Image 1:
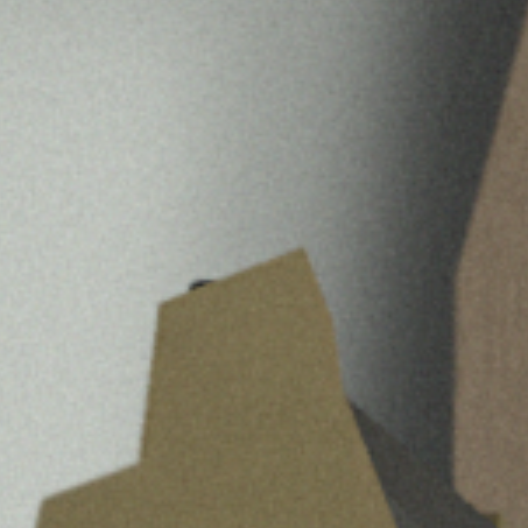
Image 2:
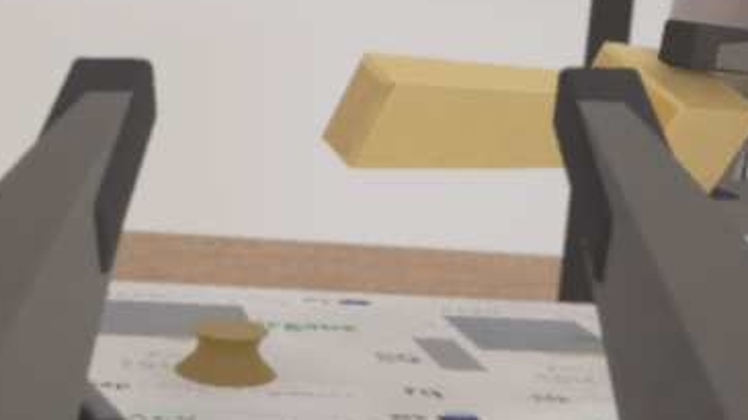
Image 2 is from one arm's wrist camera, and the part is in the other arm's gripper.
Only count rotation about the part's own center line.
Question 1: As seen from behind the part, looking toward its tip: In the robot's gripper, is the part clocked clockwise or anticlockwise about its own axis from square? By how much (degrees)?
22° anticlockwise

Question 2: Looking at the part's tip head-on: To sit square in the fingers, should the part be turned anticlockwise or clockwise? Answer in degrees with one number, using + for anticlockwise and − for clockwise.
22
